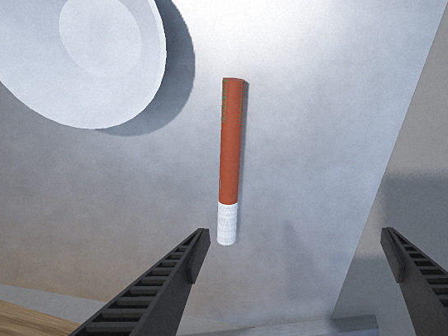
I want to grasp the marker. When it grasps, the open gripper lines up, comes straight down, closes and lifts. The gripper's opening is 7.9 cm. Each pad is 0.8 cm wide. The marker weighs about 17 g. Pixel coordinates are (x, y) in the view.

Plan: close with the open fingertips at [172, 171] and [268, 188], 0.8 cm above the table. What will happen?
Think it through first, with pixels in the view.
Way in: clear.
The fingers overlap it by 0.8 cm from their tips.
Width at the pads: 1.5 cm
Once gripped, the pads press on it head-on.
Weight: about 17 g
Center of mass: [229, 168], 1.2 cm horizontally from the middle of where it's gripped
The pads can hold that.
Answer: It's held firmly, and lifts cleanly.
